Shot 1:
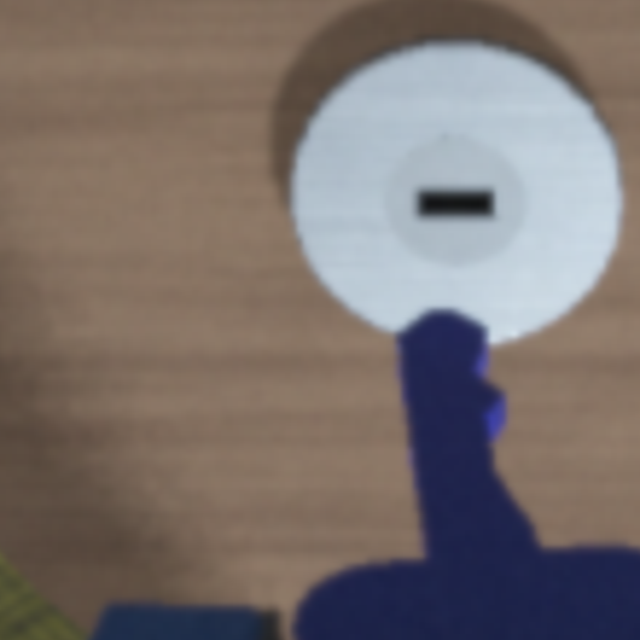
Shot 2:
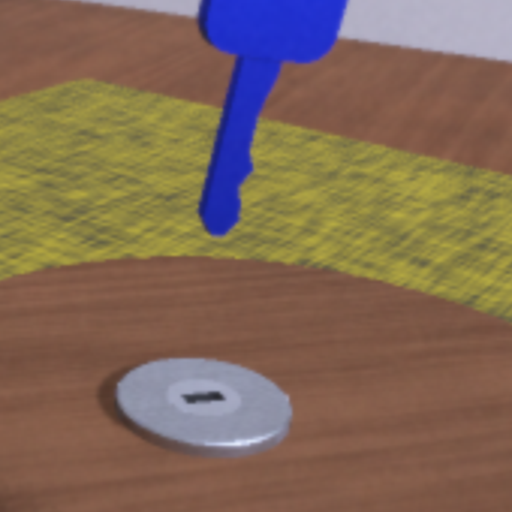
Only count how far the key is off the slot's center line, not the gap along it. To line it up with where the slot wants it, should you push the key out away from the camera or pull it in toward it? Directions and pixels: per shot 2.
Pull in
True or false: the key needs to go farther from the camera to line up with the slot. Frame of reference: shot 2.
False
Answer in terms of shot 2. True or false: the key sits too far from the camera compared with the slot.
True
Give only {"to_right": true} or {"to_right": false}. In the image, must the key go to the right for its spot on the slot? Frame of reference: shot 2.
{"to_right": true}
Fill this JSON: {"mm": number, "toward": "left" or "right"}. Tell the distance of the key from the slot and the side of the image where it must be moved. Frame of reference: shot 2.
{"mm": 2, "toward": "right"}
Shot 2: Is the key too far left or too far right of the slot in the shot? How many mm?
Left, 2 mm
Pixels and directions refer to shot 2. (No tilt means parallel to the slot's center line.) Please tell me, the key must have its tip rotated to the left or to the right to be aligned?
To the right.
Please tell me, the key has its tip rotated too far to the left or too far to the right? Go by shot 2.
Too far to the left.
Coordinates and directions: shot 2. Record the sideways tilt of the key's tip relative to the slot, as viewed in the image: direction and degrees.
Left, 7°
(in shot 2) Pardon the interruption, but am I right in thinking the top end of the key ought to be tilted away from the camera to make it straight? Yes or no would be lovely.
No
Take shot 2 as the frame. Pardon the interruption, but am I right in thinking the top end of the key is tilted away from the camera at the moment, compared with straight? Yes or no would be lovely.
Yes
